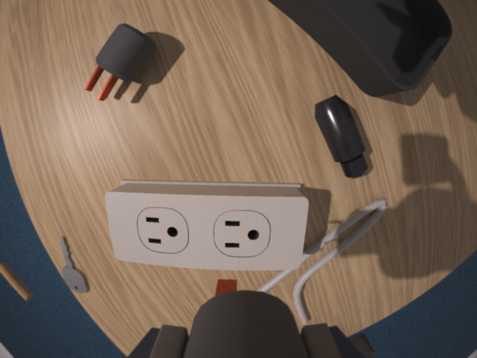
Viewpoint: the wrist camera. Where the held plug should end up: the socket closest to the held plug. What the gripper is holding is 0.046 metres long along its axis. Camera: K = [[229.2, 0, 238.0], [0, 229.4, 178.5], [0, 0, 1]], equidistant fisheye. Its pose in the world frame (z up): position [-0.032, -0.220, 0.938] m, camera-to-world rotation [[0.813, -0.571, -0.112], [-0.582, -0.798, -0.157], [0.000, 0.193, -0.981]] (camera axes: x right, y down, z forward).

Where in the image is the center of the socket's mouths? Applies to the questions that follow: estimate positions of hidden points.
(242, 234)

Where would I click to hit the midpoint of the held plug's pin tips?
(242, 296)

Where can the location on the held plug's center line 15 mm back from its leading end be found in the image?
(243, 324)

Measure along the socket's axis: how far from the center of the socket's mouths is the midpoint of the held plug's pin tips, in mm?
48.0 mm

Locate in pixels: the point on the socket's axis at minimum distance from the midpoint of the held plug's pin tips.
(244, 293)

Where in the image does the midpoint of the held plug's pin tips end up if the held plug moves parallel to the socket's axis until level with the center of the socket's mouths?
(241, 237)

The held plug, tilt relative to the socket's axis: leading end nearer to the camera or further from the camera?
further

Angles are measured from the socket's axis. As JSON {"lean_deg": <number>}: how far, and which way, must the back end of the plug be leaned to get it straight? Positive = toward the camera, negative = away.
{"lean_deg": -6}

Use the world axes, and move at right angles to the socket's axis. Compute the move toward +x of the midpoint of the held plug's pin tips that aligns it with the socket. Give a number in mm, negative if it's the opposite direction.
1.1

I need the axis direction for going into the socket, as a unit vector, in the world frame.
[0.00, 0.00, -1.00]

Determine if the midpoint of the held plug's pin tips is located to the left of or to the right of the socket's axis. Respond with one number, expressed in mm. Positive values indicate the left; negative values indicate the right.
0.5

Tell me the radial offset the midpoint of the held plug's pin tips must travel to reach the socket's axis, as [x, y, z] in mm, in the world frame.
[1.1, 0.8, 0.0]

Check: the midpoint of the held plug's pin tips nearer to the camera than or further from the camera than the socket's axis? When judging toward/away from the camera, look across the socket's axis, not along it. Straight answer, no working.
further

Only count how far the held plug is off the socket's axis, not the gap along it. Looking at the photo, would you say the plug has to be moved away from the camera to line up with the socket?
No

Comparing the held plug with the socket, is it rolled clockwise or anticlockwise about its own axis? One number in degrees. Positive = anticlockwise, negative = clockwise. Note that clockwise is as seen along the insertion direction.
1

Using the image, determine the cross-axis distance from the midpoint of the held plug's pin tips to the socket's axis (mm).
1.4
